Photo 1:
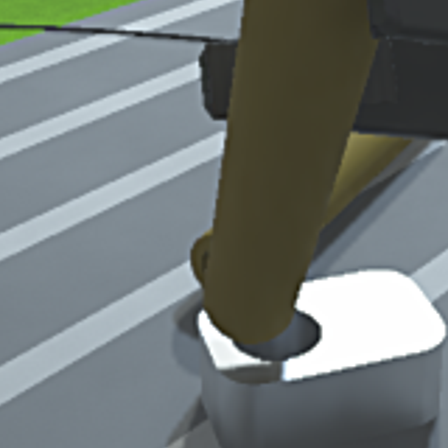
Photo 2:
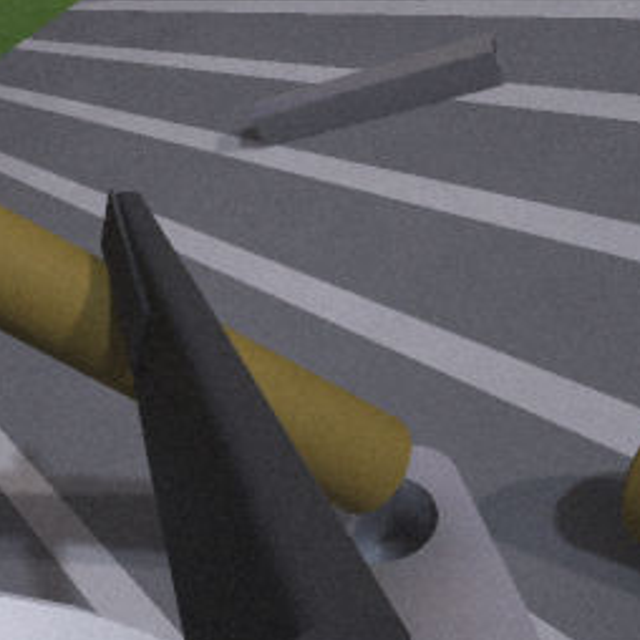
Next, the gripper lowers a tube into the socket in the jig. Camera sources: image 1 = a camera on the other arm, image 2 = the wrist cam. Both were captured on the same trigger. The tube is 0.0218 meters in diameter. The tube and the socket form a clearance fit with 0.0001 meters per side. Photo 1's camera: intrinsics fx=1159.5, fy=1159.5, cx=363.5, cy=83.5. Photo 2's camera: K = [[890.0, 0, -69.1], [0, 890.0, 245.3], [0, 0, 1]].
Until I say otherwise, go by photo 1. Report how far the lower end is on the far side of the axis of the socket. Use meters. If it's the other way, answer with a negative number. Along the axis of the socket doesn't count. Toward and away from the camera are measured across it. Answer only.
0.0011
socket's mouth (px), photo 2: (377, 516)
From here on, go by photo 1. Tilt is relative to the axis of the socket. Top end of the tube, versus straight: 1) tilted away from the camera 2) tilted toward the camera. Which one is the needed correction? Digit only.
1
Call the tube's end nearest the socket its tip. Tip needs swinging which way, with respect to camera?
Toward the camera.
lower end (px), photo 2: (370, 464)
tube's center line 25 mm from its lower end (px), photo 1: (260, 252)
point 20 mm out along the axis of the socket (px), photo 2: (345, 449)
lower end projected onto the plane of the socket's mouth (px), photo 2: (383, 492)
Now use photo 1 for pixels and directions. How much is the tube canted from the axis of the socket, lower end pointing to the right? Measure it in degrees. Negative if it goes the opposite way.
-6
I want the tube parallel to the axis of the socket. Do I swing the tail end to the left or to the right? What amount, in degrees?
6° left
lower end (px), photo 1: (250, 299)
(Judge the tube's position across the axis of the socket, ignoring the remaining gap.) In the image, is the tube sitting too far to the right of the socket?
No
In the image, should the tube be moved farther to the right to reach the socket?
Yes
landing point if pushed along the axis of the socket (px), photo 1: (250, 330)
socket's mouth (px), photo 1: (276, 332)
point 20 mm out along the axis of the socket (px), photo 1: (276, 259)
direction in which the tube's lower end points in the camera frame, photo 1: [-0.17, 0.55, 0.82]
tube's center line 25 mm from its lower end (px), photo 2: (266, 408)
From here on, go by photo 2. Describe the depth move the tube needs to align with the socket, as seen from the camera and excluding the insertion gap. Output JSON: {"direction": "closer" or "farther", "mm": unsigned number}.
{"direction": "closer", "mm": 5.4}
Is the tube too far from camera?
Yes
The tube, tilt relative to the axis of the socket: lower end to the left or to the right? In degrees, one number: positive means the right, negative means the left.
33
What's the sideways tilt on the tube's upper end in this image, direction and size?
Left, 33°
